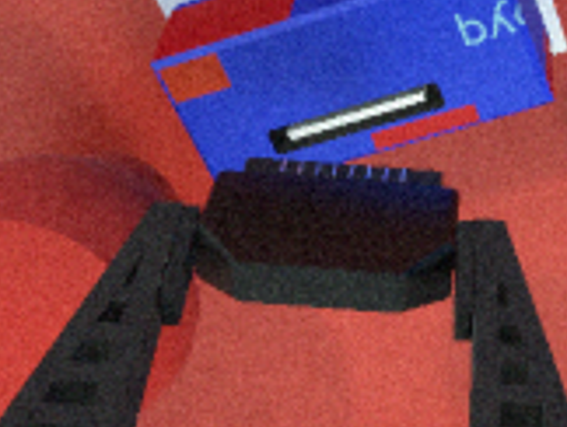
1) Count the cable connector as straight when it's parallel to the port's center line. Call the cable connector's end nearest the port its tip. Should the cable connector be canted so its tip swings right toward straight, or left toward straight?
Left
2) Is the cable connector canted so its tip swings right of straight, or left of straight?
Right
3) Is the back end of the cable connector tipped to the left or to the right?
left
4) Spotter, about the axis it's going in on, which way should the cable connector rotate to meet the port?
Counterclockwise
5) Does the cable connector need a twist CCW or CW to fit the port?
It needs a 23° twist CCW.
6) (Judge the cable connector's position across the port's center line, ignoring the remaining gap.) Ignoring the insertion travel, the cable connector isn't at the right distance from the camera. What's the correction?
Move it farther from the camera.
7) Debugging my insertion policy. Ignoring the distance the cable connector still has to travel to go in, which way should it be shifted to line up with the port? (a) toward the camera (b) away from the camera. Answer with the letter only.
b
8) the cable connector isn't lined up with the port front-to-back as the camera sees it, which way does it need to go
back, away from the camera
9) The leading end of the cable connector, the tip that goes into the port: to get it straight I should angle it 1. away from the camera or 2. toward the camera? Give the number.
2
